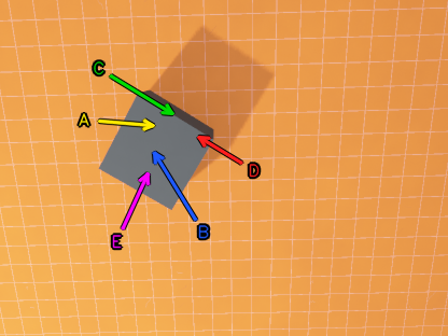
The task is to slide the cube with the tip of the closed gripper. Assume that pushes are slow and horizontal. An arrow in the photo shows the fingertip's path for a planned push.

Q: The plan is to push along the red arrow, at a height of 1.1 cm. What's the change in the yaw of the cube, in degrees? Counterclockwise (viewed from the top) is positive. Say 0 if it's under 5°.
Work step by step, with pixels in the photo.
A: The push goes from (241, 162) to (199, 137).
In the photo, it goes mostly left.
The center of mass is at (160, 147).
The push's line passes above the center of mass.
Pushing left, above the center of mass, turns it counterclockwise.
Answer: 23
